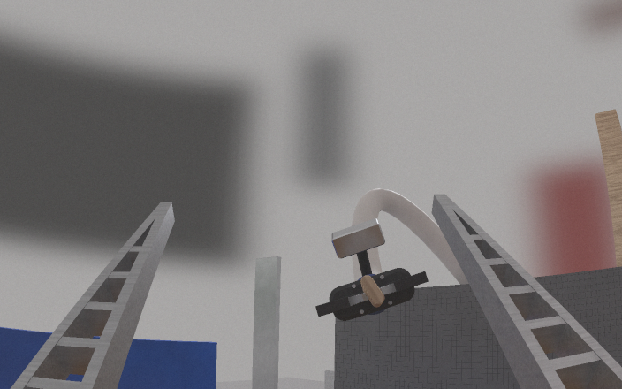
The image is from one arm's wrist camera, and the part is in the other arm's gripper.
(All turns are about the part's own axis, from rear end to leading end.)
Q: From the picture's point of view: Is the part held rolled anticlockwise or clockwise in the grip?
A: Anticlockwise

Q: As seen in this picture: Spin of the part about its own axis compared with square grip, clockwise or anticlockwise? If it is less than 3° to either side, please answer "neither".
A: Anticlockwise

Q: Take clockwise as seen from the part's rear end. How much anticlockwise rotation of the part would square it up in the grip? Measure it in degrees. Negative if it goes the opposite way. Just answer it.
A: 17

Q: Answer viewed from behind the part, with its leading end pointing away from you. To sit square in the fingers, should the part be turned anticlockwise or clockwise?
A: Anticlockwise
